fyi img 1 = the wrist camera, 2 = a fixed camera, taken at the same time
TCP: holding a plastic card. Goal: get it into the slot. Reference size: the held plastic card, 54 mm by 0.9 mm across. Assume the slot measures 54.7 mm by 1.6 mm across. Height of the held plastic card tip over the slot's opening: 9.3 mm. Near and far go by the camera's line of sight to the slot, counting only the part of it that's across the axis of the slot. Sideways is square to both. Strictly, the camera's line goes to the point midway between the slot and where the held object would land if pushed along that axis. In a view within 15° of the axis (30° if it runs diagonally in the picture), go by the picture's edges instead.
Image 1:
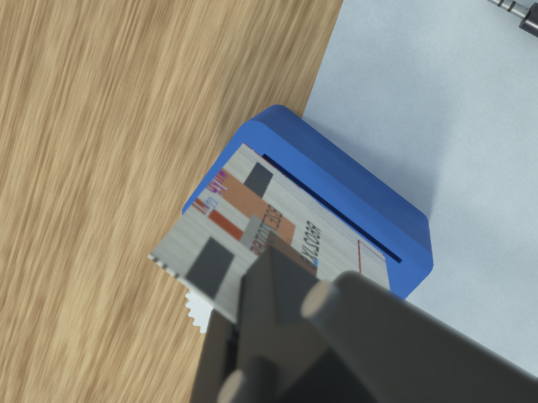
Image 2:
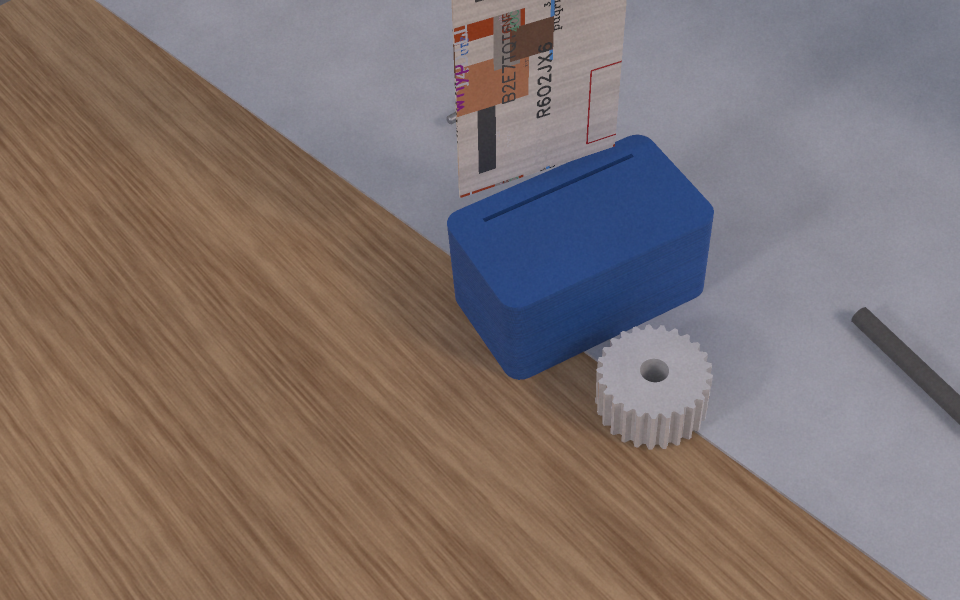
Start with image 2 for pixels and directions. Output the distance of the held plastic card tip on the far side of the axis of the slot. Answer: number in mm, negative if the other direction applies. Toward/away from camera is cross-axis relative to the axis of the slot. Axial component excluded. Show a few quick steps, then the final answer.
Image 2: tip at [538, 171], slot at [559, 187]
Image 1: tip at [314, 200], slot at [332, 208]
Let g be the gap along the axis, d the offset away from image 2's camera, and s the offset to the right in image 2
s ≈ -6.5 mm
In image 2 it looks 5.0 mm out along the axis: 0.69 g + 0.72 d + 0.01 s = 5.0
In image 1 it looks -0.4 mm out along the axis: 0.32 g - 0.63 d + 0.7 s = -0.4
Solving: g = 9.3 mm, d = -1.9 mm
Answer: -1.9
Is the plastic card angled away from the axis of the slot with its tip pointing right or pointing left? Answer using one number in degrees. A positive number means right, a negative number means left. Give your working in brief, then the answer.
Tip at [538, 171]
50 mm back along its center line: [541, 35]
If it were straight, that would be at [535, 45]
The difference has a component of 6.4 px right
At about 3.58 px/mm, that's 6.4 / 3.58 = 1.8 mm
Its rear end leans asin(1.8 / 50) = 2° that way, so its tip points left
Answer: -2
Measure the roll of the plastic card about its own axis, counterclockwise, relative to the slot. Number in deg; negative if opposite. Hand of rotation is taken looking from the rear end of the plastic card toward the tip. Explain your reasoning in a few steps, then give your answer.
Across its tip, its midline runs from [463, 196] to [610, 147]
Matched to the slot, that would run from [465, 198] to [608, 145]
So it's rolled about 2° clockwise
Answer: -2
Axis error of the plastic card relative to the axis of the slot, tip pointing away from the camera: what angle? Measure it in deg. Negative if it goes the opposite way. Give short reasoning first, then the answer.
Tip at [538, 171]
50 mm back along its center line: [541, 35]
If it were straight, that would be at [535, 45]
The difference has a component of 9.8 px farther from the camera
At about 2.33 px/mm, that's 9.8 / 2.33 = 4.2 mm
Its rear end leans asin(4.2 / 50) = 5° that way, so its tip points closer to the camera
Answer: -5
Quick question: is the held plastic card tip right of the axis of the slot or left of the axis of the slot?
Left
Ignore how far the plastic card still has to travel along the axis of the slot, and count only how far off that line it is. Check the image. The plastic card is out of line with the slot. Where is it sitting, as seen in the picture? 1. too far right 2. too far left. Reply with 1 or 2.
2
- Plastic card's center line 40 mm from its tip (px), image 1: [305, 251]
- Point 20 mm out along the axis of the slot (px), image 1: [324, 230]
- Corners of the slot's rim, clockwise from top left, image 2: [484, 217], [629, 154], [632, 157], [487, 221]
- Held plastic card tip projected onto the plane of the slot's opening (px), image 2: [539, 191]
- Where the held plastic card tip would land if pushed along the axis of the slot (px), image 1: [318, 191]
